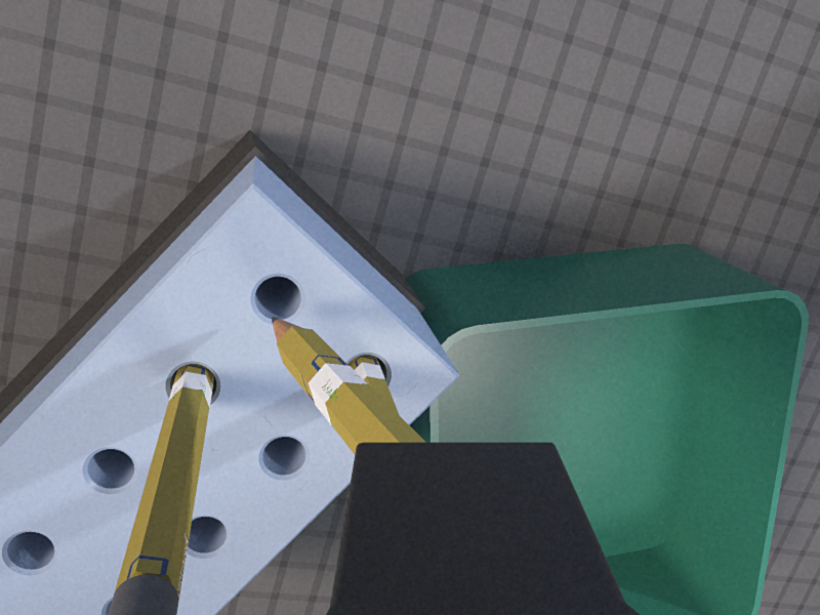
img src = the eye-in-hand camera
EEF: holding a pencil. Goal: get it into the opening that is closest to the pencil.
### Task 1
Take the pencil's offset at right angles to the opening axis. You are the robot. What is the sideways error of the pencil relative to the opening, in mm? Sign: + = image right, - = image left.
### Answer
-1 mm

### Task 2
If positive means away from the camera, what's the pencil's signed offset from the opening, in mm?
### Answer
+1 mm

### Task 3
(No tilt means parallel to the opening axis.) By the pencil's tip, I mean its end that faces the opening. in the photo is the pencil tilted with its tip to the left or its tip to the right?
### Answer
left

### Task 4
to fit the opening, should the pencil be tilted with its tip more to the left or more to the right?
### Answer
right

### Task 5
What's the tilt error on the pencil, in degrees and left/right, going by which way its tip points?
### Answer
14° left
